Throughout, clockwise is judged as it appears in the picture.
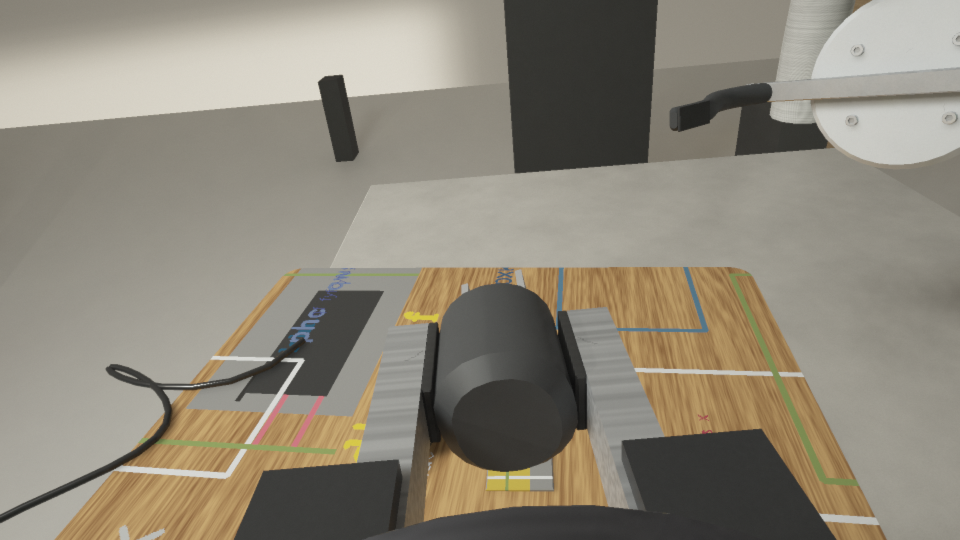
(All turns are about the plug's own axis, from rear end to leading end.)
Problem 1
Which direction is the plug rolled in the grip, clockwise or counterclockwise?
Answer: counterclockwise
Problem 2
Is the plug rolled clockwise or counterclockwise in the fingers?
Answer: counterclockwise
